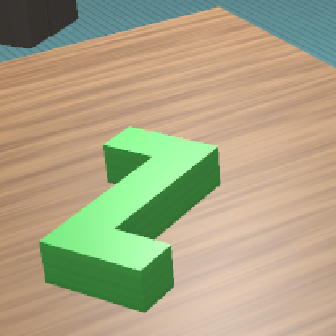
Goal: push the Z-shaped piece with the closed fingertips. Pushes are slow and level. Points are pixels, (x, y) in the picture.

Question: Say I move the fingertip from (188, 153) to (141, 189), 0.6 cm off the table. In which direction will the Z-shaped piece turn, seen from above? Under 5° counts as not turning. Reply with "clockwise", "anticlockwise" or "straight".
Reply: anticlockwise
